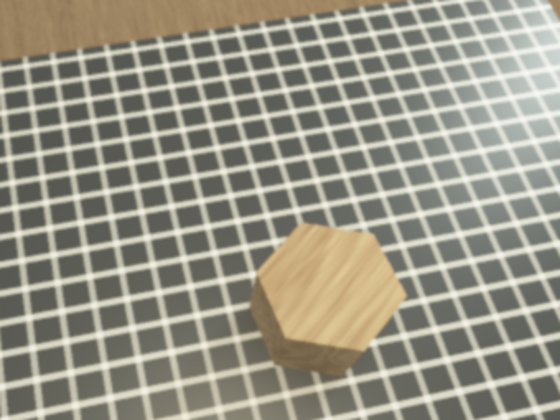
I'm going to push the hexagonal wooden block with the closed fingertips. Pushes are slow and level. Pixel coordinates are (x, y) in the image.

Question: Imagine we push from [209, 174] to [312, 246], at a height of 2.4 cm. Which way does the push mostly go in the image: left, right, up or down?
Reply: right

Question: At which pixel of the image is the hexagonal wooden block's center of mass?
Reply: [322, 301]

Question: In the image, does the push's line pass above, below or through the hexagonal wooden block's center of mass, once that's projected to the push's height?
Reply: Above it

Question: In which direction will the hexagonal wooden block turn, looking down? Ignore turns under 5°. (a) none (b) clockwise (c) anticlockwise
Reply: b
